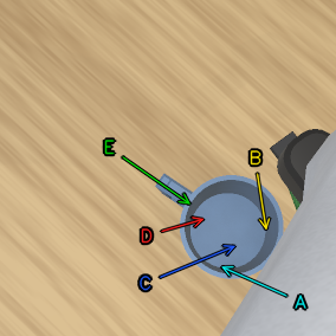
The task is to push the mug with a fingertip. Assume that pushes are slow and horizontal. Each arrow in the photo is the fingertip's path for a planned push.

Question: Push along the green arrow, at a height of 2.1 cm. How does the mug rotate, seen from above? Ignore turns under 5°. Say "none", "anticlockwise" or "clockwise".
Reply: none
